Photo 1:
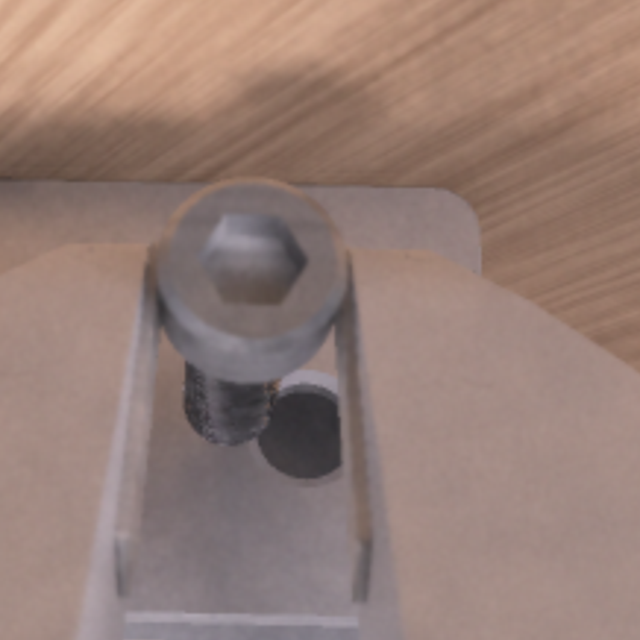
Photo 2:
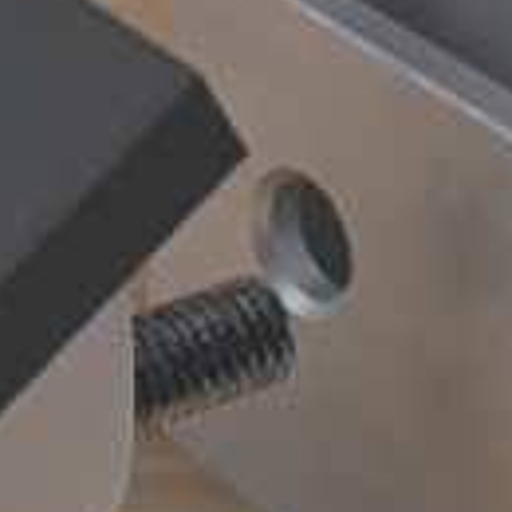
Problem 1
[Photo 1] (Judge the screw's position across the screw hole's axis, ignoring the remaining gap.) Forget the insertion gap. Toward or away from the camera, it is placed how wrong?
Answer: Too much toward the camera

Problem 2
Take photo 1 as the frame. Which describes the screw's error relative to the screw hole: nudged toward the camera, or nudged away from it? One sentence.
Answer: It's nudged toward the camera.

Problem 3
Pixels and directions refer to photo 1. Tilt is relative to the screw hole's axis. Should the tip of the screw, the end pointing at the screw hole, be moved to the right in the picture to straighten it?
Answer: Yes

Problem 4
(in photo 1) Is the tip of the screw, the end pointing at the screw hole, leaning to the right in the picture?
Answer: No

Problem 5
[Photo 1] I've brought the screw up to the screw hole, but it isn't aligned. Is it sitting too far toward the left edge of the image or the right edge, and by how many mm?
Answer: The left edge, 7.1 mm
